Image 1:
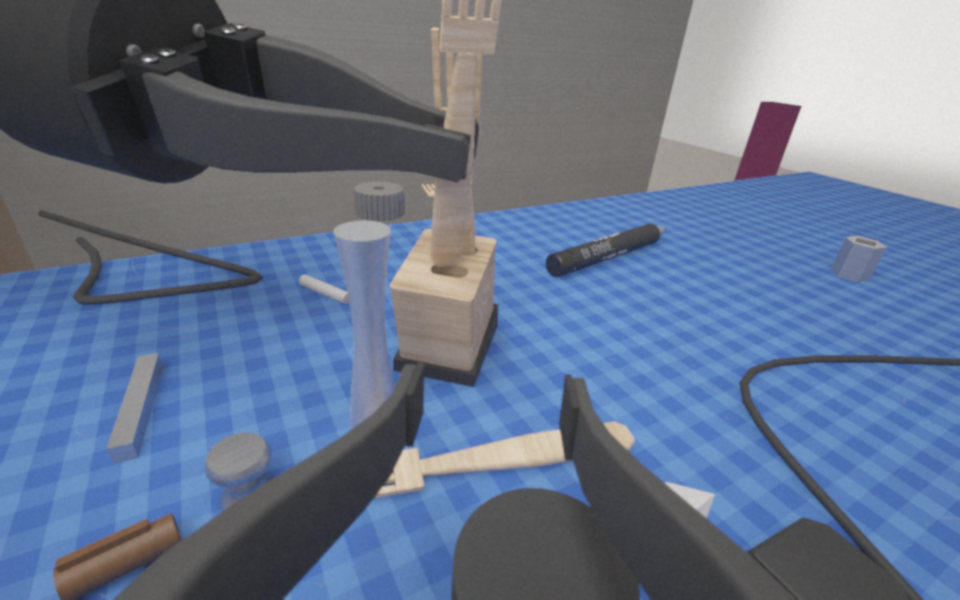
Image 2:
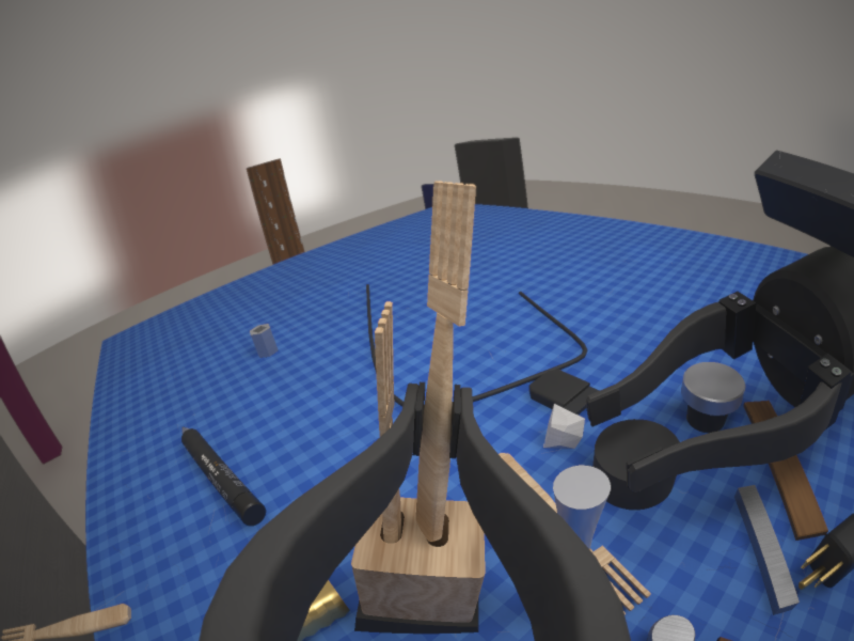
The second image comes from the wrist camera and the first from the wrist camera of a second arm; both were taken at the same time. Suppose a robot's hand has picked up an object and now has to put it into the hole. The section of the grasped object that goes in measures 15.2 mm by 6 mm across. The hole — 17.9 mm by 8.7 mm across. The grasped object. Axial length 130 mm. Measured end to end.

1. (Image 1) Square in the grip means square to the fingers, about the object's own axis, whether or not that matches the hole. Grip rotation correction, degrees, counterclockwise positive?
-31.5°
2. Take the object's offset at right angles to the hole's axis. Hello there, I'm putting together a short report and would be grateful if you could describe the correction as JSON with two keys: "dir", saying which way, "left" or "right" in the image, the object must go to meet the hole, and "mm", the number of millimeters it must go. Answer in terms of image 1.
{"dir": "right", "mm": 1.7}
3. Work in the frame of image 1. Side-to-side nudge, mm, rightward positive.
1.7 mm
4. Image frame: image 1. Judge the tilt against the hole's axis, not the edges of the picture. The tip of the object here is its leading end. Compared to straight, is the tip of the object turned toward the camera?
No
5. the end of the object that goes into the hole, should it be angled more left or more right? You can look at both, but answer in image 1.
right
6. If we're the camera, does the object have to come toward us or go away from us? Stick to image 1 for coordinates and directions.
toward us
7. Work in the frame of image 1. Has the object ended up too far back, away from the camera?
Yes
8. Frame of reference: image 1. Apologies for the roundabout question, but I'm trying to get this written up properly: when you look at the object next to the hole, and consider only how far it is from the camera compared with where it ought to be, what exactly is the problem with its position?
It's too far from the camera
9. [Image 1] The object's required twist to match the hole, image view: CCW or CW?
CW
